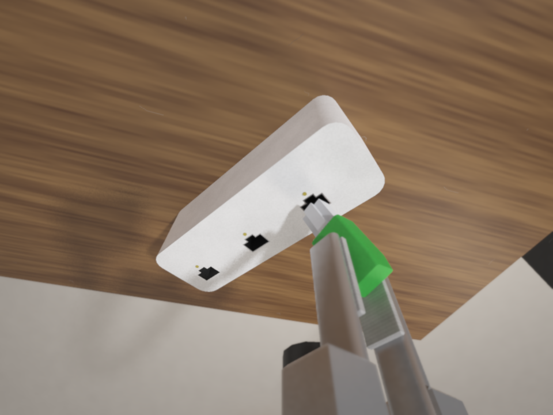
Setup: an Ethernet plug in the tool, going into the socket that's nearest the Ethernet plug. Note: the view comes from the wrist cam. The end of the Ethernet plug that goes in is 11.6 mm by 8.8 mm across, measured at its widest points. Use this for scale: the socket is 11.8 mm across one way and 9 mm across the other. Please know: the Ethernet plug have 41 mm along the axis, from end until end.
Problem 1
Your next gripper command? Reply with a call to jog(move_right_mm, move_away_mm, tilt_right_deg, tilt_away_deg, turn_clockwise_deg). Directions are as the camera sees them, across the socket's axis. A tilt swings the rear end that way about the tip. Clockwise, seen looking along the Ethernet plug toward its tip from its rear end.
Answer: jog(0.6, 1.4, -21, -5, 11)
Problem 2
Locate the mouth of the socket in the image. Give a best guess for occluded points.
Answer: [315, 205]
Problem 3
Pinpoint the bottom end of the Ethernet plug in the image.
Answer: [315, 211]
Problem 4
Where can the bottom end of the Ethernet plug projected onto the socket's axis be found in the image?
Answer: [316, 213]
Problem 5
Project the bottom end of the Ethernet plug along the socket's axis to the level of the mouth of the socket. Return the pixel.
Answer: [313, 202]
